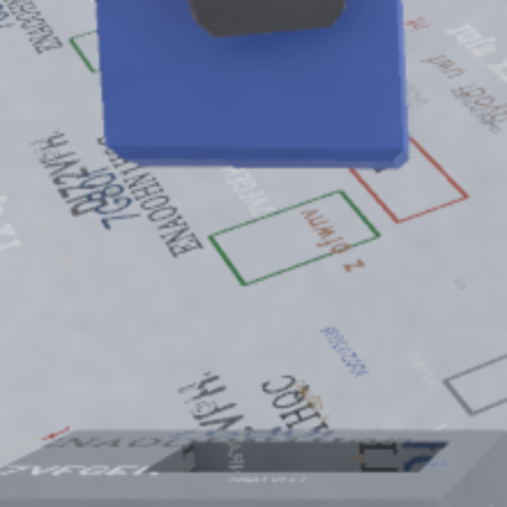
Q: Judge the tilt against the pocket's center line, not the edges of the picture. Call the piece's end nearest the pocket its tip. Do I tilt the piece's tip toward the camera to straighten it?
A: No.

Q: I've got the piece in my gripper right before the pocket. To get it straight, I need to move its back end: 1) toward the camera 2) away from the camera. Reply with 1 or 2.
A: 1

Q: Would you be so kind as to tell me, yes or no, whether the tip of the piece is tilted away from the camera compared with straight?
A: No

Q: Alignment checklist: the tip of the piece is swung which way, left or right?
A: left
